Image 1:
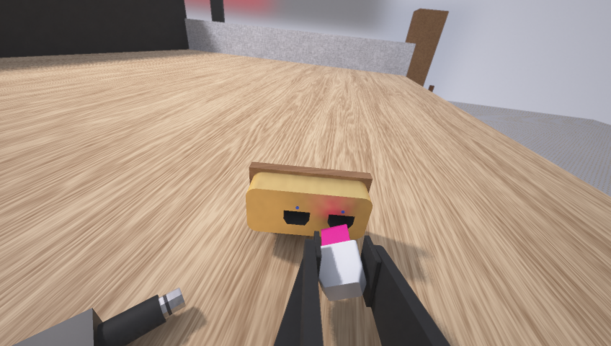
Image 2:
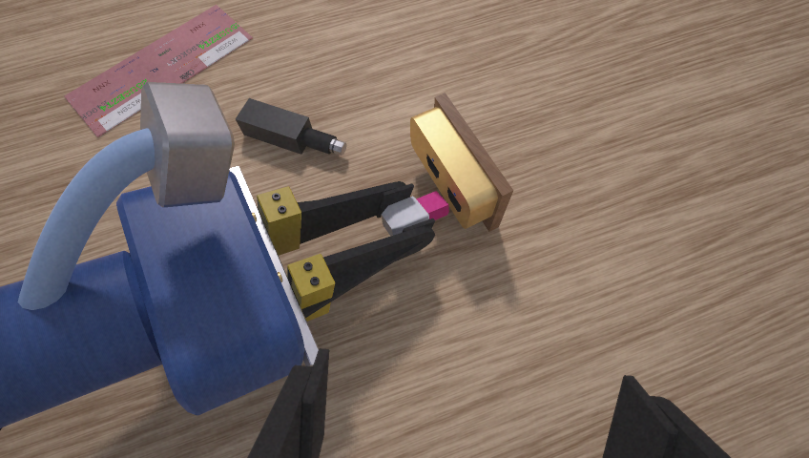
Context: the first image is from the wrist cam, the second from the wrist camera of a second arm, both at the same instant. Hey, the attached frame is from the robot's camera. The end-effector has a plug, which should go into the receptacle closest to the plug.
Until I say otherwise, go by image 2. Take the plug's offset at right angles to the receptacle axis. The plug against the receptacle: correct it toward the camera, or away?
toward the camera
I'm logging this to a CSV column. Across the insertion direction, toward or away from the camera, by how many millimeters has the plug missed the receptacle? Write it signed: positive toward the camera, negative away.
-4.3
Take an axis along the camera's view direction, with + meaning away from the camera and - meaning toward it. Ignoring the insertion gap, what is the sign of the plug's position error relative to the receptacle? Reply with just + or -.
+
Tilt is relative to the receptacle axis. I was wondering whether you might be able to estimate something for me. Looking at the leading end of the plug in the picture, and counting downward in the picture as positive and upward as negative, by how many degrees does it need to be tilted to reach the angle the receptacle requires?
-3°
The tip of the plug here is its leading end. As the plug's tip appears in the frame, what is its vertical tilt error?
Tip tilted down
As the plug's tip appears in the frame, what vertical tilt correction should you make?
Tip tilted up
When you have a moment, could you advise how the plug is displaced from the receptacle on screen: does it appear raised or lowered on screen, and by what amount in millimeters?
Raised, 1.2 mm
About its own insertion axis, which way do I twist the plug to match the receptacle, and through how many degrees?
Clockwise, through 21 degrees.
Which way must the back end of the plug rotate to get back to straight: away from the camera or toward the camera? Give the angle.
Away from the camera, 5°
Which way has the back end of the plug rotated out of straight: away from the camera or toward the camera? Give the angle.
Toward the camera, 5°
